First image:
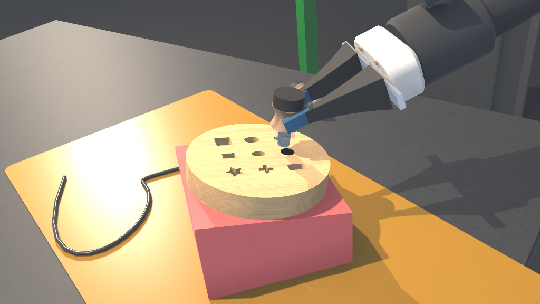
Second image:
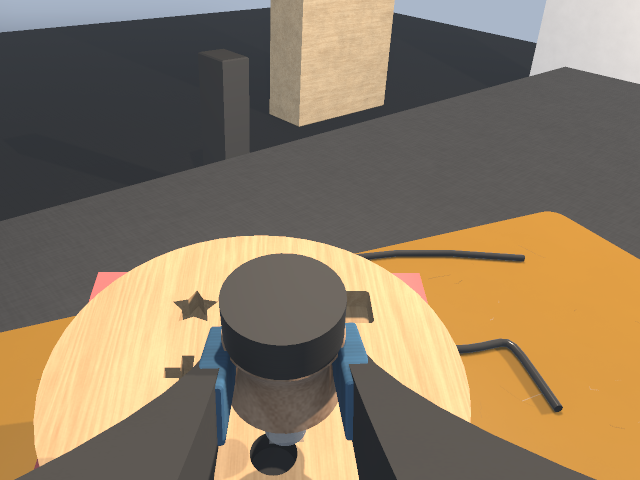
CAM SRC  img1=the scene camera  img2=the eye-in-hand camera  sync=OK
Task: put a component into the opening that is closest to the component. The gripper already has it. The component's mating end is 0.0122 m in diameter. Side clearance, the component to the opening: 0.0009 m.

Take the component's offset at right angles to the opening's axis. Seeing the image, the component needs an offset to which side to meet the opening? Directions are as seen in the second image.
The left
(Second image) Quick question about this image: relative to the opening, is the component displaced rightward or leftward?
It's displaced rightward.
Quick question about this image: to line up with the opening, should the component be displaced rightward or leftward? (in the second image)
It should be displaced leftward.
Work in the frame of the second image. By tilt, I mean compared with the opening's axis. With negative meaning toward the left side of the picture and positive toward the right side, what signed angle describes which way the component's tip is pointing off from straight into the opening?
+2.0°
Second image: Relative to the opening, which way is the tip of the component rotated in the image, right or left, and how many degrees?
Right, 2.0 degrees
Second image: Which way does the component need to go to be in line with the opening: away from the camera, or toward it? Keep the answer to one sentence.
It needs to go toward the camera.
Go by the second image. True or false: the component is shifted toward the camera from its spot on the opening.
False
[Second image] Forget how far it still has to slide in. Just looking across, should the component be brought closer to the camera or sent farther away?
closer
